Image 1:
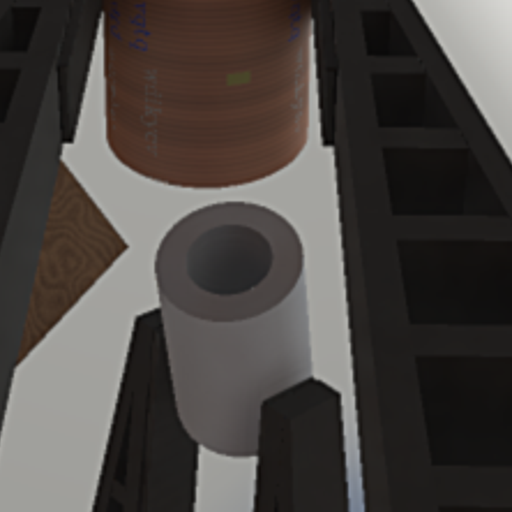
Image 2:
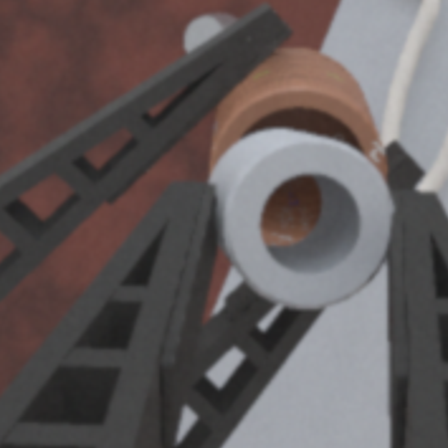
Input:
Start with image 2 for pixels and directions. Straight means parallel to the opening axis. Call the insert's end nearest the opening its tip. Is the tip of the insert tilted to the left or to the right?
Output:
The tip is tilted to the left.
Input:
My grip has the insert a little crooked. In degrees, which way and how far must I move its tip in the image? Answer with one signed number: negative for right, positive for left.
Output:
-7.2°
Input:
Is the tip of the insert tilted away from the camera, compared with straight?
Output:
Yes
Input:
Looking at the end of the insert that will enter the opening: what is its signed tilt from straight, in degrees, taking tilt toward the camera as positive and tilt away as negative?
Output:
-11.6°
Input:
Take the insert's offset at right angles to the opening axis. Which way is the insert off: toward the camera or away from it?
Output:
Toward the camera, 1.0 mm.
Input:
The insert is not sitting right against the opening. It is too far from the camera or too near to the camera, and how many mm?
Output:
Too near to the camera, by 1.0 mm.
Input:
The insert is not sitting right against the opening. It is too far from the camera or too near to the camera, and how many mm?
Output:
Too near to the camera, by 1.0 mm.
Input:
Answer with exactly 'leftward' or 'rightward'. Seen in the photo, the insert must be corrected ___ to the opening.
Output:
rightward
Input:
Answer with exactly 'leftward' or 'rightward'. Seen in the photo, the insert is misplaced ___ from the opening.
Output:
leftward
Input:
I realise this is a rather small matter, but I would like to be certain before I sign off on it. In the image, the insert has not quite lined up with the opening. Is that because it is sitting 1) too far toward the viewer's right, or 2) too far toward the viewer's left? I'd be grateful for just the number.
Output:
2
